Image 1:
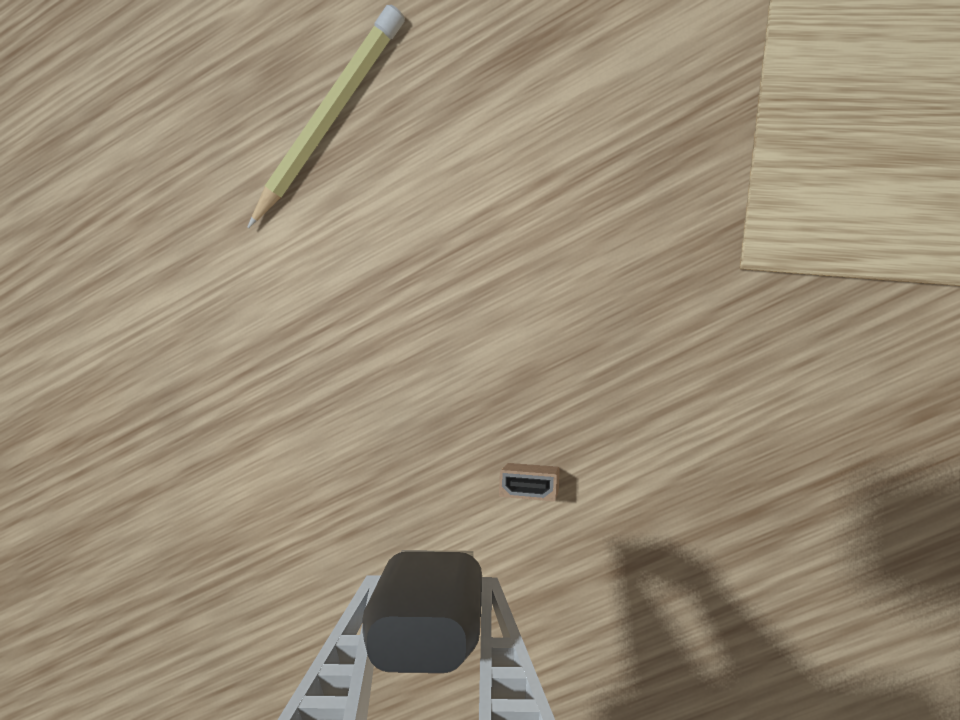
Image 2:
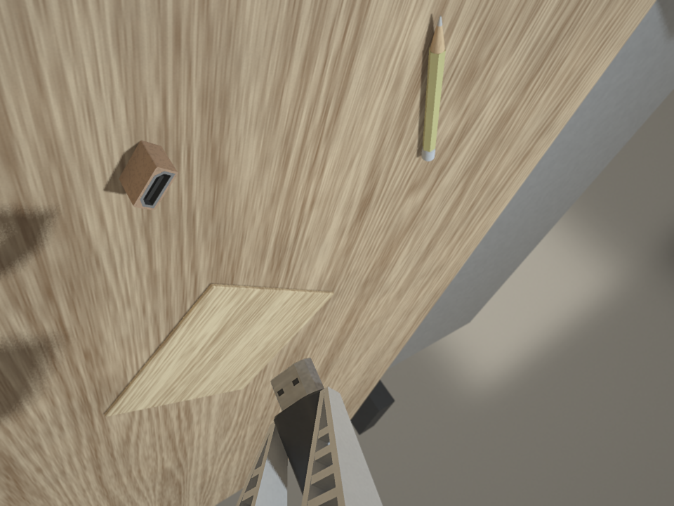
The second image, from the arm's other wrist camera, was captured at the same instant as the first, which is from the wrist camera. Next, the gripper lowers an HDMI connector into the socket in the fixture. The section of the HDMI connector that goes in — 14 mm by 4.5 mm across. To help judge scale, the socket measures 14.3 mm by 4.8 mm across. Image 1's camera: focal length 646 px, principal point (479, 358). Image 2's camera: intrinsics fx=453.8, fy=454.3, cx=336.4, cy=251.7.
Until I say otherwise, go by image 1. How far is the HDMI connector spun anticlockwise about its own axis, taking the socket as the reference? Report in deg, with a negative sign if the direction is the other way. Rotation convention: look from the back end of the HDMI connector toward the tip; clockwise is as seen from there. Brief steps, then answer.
Across its tip, its midline runs from (401, 560) to (473, 561)
Matched to the socket, that would run from (401, 559) to (473, 563)
So it's rolled about 2° anticlockwise
Answer: +2

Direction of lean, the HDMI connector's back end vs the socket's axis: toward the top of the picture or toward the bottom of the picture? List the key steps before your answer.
Tip at (437, 561)
30 mm back along its center line: (420, 629)
If it were straight, that would be at (387, 622)
The difference has a component of 5.7 px toward the bottom of the picture
At about 6.75 px/mm, that's 5.7 / 6.75 = 0.8 mm
Its back end leans asin(0.8 / 30) = 2° that way, so its tip points toward the top of the picture
Answer: Down

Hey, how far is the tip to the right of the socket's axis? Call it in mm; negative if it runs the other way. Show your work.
Tip at (437, 561), socket at (527, 485)
Gap along the axis ≈ 82.7 mm
Pushed straight in, it lands at (502, 482)
Its miss has a component of 25.0 px to the left
Scale that way ≈ 3.11 px/mm
Offset = 25.0 / 3.11 = 8.0 mm
Answer: -8.0

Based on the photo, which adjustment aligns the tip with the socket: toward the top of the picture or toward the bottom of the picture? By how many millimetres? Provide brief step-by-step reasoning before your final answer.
Tip at (437, 561), socket at (527, 485)
Gap along the axis ≈ 82.7 mm
Pushed straight in, it lands at (502, 482)
Its miss has a component of 1.9 px toward the top of the picture
Scale that way ≈ 3.14 px/mm
Offset = 1.9 / 3.14 = 0.6 mm
Answer: Down, 0.6 mm
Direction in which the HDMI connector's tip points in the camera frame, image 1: [0.02, -0.02, 1.00]
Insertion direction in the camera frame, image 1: [0.19, 0.00, 0.98]
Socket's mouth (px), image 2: (155, 189)
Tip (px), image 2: (287, 370)
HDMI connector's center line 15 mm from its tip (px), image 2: (310, 425)
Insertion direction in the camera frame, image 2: [-0.55, -0.71, 0.44]
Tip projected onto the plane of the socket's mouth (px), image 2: (167, 172)
